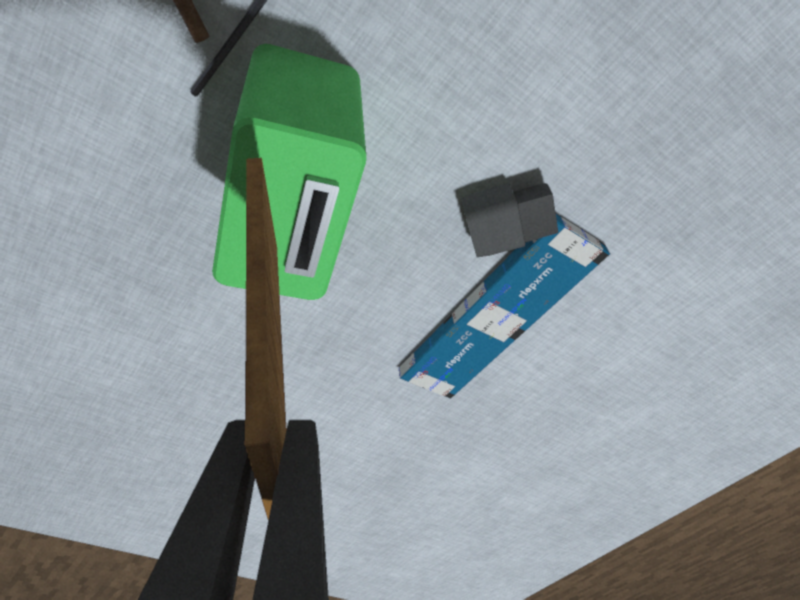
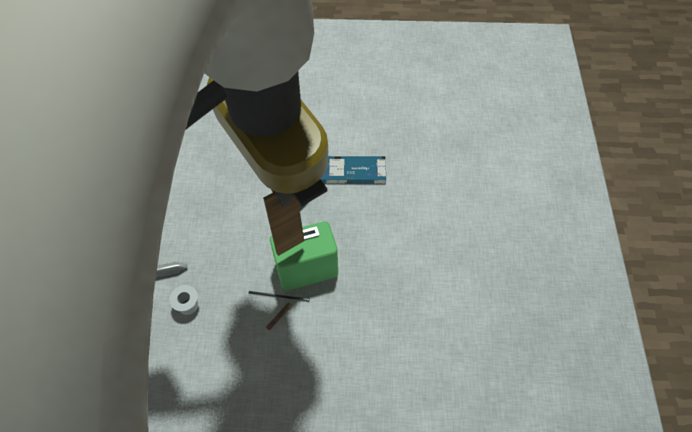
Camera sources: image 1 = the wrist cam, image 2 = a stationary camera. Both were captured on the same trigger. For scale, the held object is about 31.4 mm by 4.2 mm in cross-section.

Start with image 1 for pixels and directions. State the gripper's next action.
Tilt the held object's tail end 6° left, pivoting on its tip. Roll it 17° clockwise, as seen from its tail end. Move the held object 15 mm right and 16 mm farther from the camera. Then guide it straight in.
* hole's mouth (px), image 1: [310, 232]
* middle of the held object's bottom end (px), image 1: [262, 205]
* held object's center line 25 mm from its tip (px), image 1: [264, 260]
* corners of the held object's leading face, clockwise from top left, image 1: [246, 158], [261, 157], [277, 246], [263, 247]
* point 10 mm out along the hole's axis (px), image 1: [309, 250]
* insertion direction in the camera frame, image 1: [-0.08, -0.67, 0.74]
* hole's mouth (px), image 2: [300, 235]
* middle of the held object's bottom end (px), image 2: [290, 247]
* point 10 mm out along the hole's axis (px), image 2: [300, 230]
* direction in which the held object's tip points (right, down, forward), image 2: [0.03, 0.59, 0.81]
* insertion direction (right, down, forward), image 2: [0.00, 0.51, 0.86]
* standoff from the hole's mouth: 12 mm
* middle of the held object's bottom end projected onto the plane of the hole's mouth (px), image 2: [291, 252]
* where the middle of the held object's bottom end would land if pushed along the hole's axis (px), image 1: [266, 184]
